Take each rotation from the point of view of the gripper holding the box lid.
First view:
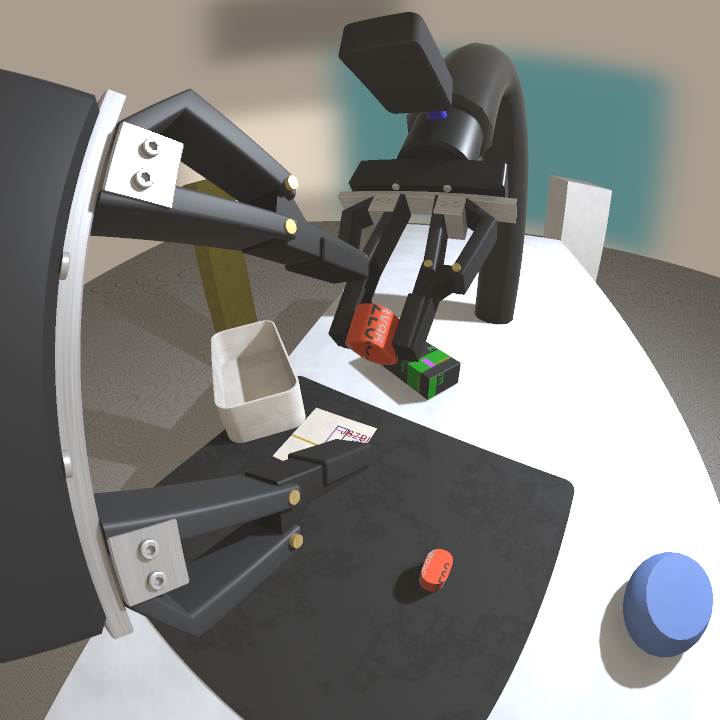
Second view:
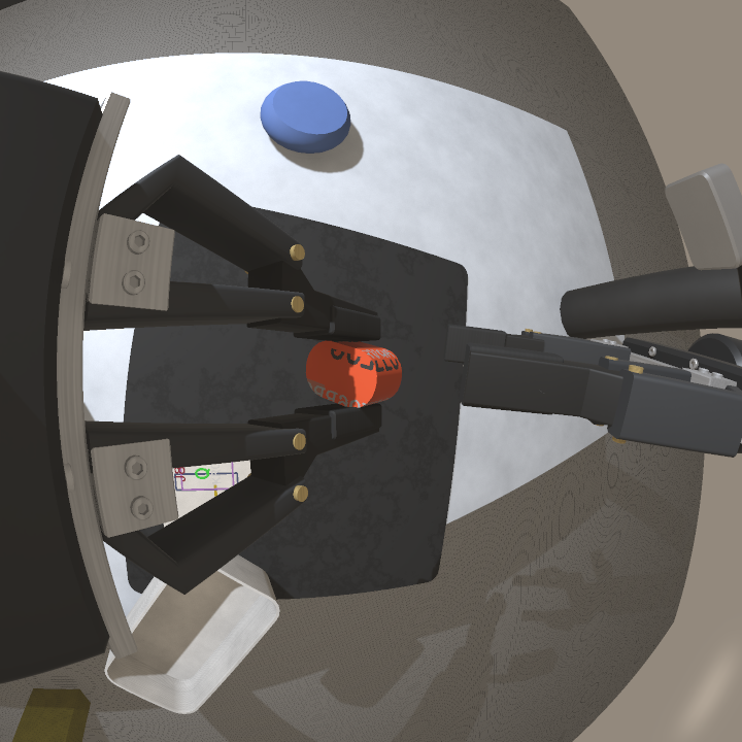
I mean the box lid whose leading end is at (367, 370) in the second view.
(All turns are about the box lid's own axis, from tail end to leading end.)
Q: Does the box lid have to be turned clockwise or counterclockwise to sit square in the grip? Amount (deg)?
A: 16.5 deg counterclockwise
